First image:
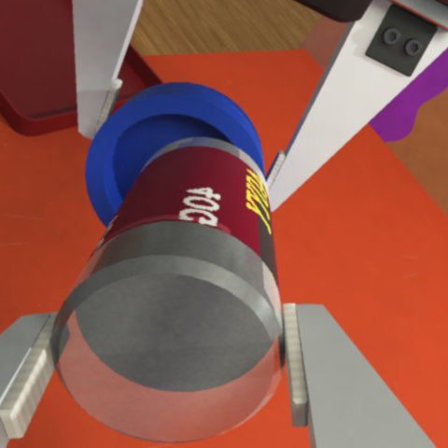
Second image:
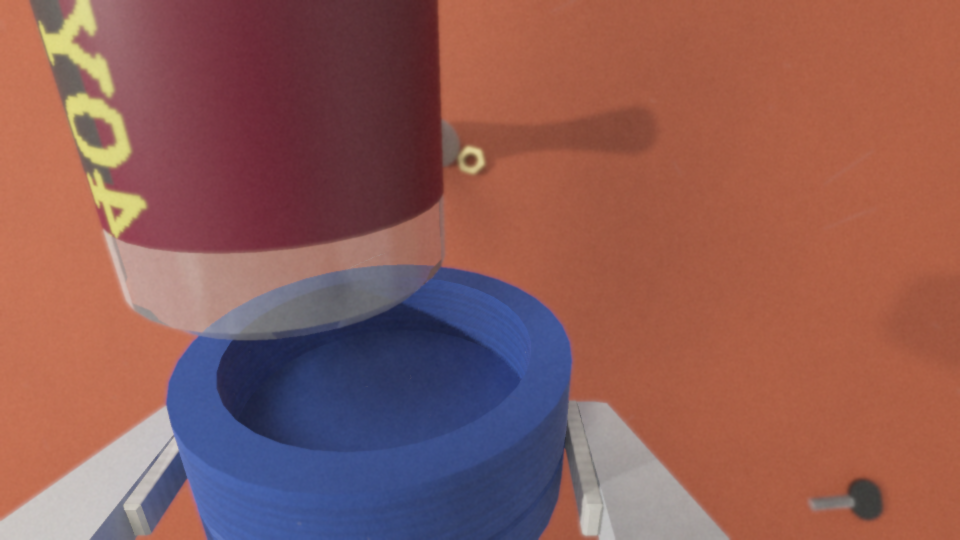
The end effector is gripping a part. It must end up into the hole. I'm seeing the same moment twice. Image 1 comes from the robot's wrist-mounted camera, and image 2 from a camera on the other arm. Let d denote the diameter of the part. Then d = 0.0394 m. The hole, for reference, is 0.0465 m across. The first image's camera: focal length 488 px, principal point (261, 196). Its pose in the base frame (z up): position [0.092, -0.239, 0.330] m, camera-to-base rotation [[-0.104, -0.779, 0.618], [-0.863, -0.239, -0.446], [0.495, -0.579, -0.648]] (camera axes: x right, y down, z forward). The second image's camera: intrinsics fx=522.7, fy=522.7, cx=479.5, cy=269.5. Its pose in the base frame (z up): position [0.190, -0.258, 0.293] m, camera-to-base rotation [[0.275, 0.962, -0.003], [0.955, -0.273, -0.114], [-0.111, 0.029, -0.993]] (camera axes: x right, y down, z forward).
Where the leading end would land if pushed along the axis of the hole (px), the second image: (314, 359)
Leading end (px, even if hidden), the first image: (203, 198)
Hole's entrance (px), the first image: (175, 183)

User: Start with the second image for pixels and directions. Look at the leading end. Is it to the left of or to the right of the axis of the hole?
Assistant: Left

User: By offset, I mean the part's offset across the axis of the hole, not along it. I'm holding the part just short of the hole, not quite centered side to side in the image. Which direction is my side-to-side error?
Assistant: Leftward.
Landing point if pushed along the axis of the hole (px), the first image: (206, 181)
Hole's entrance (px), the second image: (381, 341)
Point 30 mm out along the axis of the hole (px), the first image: (161, 223)
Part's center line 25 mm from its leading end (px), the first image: (195, 237)
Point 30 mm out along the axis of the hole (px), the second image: (362, 147)
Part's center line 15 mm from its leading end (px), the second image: (282, 158)
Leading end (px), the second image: (299, 269)

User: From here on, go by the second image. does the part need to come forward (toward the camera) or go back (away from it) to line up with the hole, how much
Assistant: back, 2.1 mm
